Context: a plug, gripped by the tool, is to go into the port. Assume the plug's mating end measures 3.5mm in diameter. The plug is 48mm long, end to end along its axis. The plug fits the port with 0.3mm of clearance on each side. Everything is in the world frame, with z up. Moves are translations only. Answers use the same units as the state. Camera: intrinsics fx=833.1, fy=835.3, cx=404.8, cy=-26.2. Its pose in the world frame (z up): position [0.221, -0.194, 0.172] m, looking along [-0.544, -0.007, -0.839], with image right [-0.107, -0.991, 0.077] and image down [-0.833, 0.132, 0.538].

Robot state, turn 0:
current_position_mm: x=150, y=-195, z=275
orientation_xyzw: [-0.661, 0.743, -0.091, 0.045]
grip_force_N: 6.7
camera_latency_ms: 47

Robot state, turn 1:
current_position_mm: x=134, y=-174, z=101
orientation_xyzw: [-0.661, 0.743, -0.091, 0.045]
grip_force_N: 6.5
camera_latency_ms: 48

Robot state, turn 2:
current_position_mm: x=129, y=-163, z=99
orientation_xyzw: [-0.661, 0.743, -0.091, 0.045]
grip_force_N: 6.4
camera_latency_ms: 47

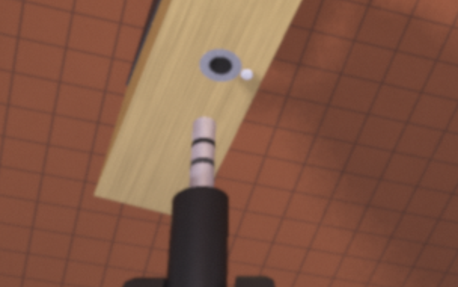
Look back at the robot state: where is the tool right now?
x=129, y=-163, z=99
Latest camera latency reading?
47 ms
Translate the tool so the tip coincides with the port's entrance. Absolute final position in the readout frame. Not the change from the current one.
x=125, y=-163, z=81
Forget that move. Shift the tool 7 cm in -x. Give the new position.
x=59, y=-163, z=99
